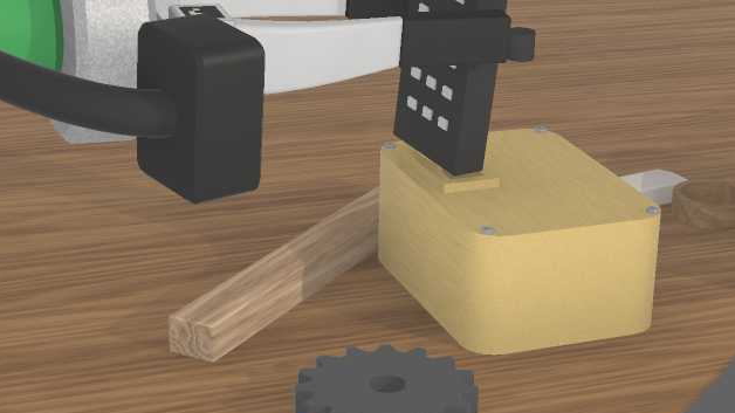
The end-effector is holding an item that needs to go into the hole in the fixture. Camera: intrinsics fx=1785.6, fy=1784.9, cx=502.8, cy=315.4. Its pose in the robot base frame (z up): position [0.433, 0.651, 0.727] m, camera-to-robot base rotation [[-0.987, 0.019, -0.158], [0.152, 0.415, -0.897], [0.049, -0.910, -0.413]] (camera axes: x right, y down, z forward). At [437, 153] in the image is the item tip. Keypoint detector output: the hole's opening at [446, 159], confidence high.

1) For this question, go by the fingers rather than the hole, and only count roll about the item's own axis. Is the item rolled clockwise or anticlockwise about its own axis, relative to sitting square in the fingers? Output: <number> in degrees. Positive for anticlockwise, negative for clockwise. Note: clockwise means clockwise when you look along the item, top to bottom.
13
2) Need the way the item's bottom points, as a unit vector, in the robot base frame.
[0.08, -0.08, -0.99]
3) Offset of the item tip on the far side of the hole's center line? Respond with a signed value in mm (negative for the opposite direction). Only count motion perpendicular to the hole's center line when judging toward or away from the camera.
-5.2
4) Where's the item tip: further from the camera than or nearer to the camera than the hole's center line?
nearer
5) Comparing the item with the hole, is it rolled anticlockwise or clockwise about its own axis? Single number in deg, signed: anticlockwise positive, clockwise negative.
13
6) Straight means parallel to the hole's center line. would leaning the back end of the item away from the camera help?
yes
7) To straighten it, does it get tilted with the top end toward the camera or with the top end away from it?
Top away
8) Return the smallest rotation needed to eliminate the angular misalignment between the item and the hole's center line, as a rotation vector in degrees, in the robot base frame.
[5, 5, 0]
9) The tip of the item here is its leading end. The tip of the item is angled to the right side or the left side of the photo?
It is angled to the left side.
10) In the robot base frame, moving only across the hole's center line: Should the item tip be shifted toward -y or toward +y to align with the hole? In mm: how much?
4.7 mm -y
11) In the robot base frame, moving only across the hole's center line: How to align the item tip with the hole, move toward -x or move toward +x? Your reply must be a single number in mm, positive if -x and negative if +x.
4.2
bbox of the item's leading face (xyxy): [395, 131, 479, 176]
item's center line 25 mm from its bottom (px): [445, 90]
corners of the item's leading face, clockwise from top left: [395, 135], [420, 131], [479, 171], [454, 176]
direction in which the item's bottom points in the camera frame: [-0.14, 0.87, 0.47]
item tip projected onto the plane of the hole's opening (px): [436, 164]
